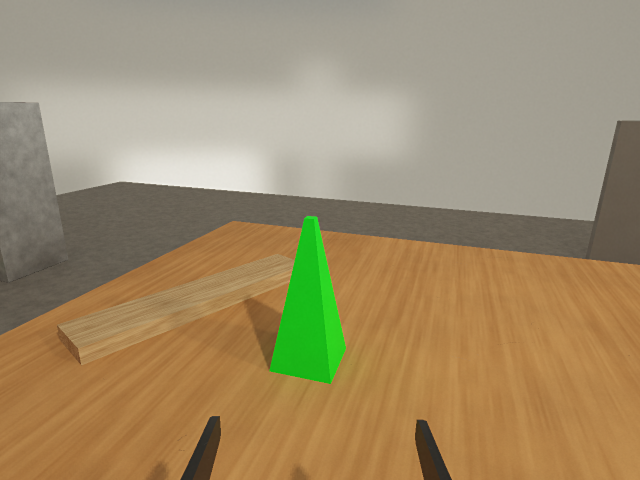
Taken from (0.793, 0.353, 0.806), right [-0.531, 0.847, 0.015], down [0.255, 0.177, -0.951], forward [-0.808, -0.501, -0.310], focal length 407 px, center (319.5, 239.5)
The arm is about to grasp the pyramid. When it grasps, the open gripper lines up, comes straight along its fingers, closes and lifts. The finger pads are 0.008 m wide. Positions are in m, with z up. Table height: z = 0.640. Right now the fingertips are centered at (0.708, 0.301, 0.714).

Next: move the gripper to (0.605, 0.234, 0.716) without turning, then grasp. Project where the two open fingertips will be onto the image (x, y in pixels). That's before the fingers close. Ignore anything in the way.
(265, 267) and (366, 268)

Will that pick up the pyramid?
No

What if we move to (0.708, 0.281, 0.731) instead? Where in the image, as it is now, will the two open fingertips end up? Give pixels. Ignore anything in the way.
(170, 354) and (357, 358)
